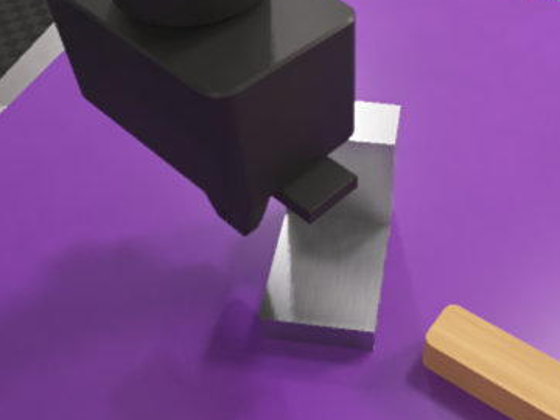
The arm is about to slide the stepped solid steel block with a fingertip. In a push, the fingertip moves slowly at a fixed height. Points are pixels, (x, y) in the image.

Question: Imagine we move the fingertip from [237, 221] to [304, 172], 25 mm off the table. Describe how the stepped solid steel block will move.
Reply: It slides, and turns clockwise by about 25° (seen from above).

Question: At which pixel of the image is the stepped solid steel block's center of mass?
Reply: [336, 211]

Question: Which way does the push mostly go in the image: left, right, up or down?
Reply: right
